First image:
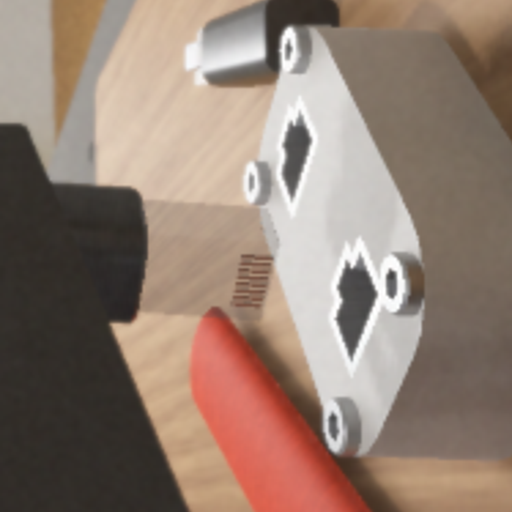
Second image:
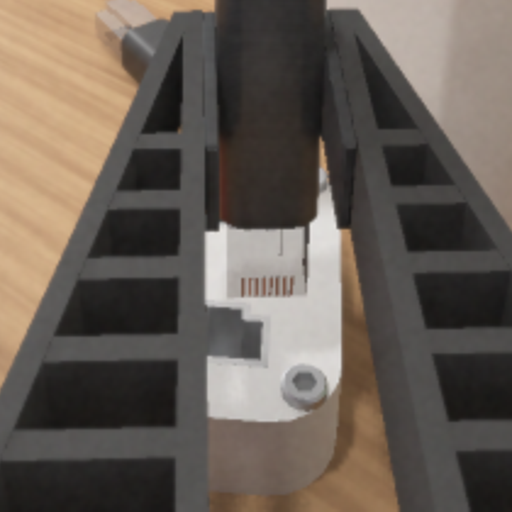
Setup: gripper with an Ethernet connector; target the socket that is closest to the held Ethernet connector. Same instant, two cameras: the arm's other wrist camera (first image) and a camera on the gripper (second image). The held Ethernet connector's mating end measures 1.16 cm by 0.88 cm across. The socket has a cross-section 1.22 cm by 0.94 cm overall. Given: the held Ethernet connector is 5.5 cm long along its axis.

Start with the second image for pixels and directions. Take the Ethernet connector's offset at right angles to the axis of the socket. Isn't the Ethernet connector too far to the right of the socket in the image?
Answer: Yes
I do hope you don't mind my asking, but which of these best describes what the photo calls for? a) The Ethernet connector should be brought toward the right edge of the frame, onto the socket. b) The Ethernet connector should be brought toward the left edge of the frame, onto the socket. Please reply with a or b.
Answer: b
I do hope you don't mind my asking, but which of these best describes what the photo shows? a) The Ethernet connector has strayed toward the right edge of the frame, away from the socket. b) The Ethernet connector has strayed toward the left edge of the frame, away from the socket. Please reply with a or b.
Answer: a
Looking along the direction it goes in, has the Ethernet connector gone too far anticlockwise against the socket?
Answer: Yes
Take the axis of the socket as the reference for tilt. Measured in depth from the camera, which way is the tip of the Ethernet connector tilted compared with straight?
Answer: Toward the camera
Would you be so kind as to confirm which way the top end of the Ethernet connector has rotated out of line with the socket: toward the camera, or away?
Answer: Away
